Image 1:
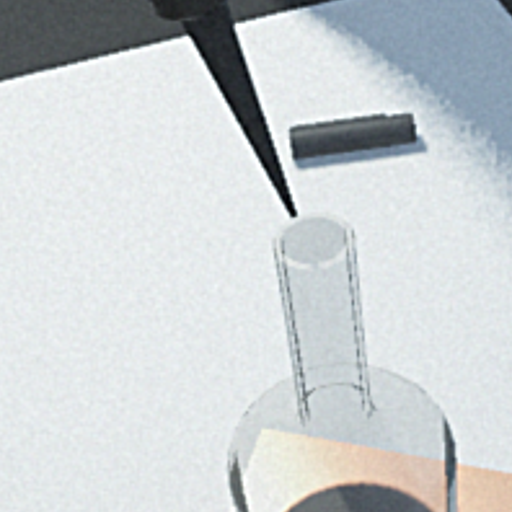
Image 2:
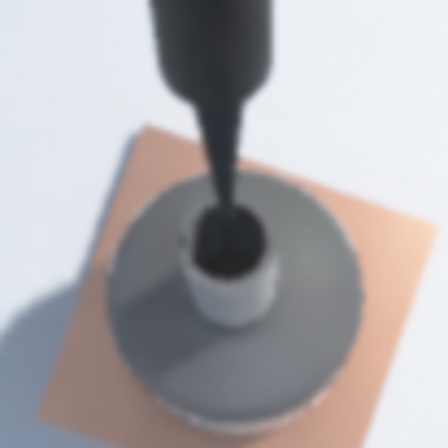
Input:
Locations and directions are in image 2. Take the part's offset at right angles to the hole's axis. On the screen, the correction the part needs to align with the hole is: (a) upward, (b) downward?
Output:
(b) downward
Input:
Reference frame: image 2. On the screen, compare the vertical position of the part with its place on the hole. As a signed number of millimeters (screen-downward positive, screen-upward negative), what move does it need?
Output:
+3.2 mm
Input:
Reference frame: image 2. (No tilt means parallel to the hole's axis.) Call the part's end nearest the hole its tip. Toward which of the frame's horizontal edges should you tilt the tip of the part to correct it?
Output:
Toward the top edge
